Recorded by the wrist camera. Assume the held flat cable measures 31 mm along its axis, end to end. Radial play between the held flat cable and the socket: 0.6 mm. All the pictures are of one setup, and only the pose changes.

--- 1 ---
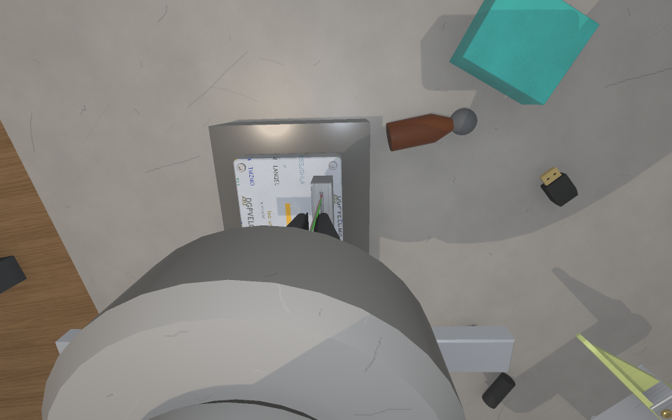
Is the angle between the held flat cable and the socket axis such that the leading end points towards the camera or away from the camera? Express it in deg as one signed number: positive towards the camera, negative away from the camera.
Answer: 3.0
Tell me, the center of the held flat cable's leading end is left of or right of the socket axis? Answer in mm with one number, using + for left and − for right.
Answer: 3.6
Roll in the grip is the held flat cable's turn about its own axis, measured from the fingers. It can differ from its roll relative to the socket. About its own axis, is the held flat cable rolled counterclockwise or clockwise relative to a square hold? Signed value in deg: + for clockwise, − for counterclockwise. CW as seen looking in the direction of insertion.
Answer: 20.1

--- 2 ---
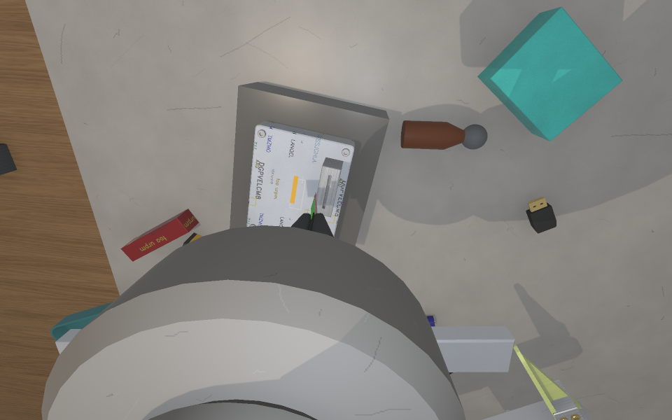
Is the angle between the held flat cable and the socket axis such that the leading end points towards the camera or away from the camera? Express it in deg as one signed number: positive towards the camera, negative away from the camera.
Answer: -7.1
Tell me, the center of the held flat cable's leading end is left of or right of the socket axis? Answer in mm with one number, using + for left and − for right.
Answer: 2.4
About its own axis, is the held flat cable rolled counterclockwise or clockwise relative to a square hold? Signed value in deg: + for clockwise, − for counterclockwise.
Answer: 0.0

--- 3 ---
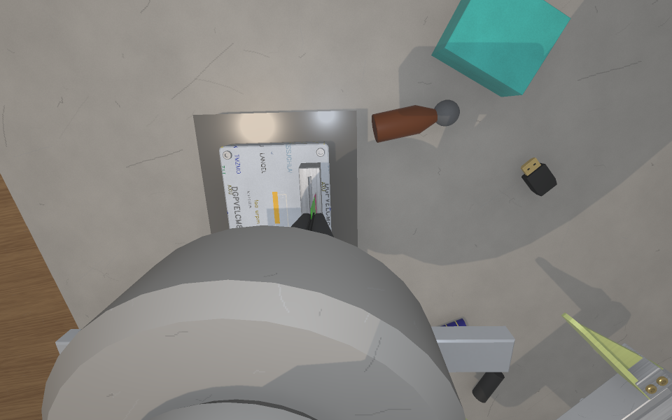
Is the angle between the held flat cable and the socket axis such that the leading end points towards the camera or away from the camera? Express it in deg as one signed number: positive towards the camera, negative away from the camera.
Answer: 2.5
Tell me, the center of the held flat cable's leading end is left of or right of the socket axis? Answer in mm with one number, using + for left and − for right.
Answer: -5.0
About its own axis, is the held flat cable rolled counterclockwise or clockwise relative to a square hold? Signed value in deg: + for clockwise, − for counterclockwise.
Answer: 0.0

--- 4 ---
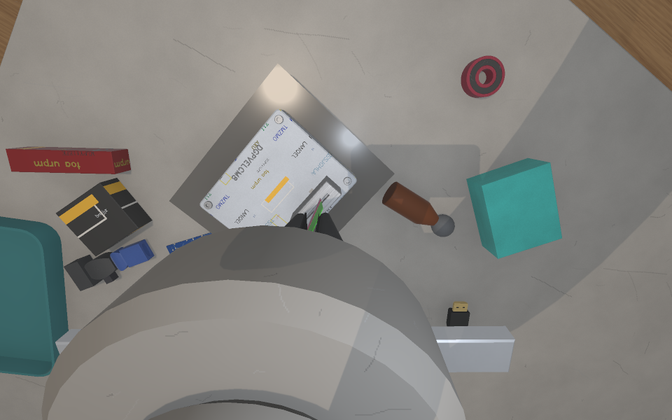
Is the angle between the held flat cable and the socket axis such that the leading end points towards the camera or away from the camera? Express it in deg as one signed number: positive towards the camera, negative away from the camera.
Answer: -5.0
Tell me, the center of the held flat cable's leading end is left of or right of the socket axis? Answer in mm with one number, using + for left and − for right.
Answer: 1.0
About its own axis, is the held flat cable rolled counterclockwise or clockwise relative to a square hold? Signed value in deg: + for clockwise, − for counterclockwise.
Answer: 25.7
